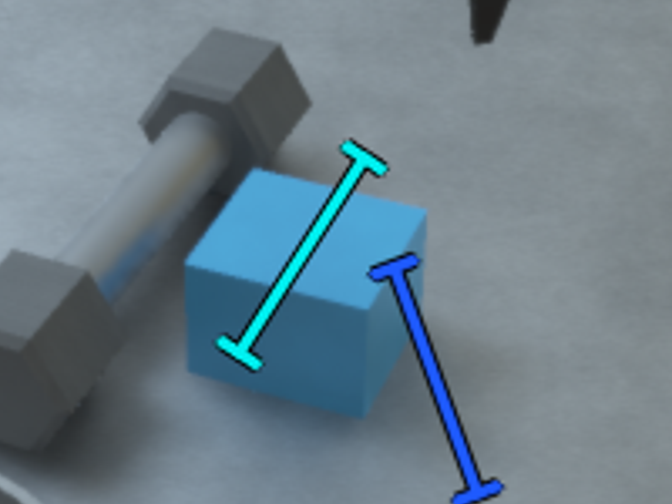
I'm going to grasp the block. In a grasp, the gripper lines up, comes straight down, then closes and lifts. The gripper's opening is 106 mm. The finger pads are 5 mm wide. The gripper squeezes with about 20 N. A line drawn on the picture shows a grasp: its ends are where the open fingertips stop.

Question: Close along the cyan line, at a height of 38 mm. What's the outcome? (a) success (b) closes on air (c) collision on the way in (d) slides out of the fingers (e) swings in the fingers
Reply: a
